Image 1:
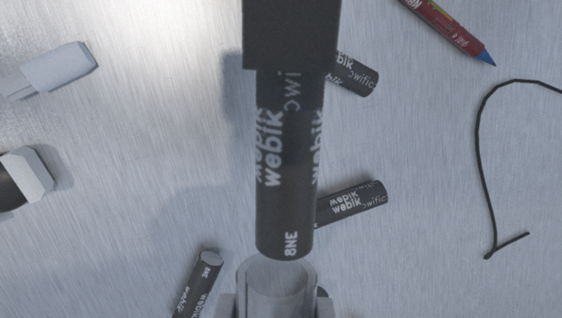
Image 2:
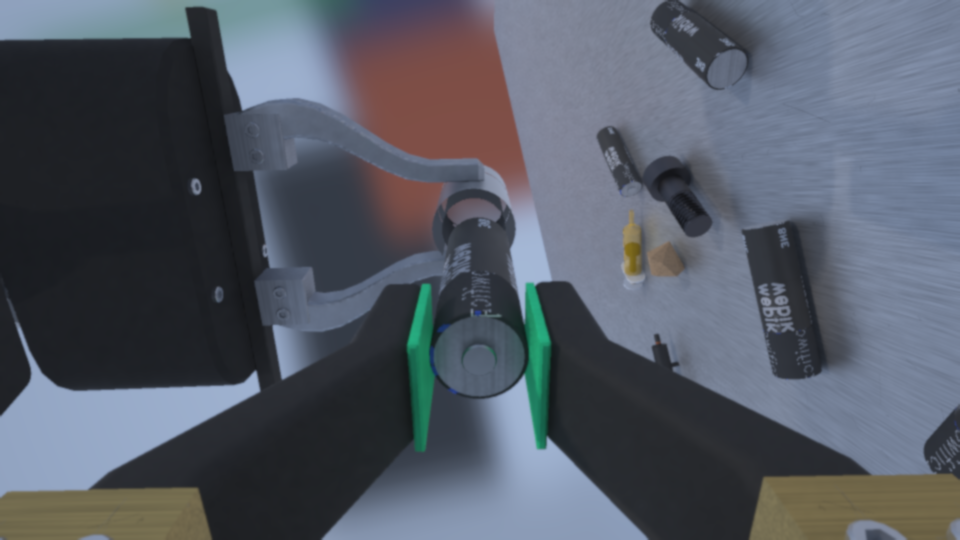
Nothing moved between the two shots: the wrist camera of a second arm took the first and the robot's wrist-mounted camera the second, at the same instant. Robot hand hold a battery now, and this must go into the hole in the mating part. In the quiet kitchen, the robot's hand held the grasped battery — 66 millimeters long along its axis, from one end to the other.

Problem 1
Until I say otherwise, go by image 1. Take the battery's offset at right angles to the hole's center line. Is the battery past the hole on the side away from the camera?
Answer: Yes

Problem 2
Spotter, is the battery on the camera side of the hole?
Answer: No

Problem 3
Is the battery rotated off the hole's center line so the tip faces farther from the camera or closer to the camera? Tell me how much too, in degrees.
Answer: 0°

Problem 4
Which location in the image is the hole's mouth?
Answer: (276, 274)

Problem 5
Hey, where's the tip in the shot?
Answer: (284, 243)

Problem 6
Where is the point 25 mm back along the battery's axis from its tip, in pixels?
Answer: (286, 170)

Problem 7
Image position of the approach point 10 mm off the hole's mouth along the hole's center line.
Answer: (277, 248)

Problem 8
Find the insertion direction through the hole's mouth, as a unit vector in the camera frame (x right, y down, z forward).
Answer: [-0.04, 0.94, 0.34]

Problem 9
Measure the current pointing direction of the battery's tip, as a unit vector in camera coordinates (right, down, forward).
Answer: [-0.03, 0.94, 0.35]

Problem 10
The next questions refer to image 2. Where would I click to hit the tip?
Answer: (478, 246)

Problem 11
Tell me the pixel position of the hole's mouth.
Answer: (474, 229)

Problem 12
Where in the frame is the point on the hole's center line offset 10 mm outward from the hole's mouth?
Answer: (473, 239)

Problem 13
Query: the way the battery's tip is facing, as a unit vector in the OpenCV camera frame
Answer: [0.00, -0.35, 0.94]

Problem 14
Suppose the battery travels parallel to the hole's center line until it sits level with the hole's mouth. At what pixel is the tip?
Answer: (478, 235)

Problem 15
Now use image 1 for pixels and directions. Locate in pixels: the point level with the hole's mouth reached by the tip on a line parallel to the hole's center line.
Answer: (282, 272)
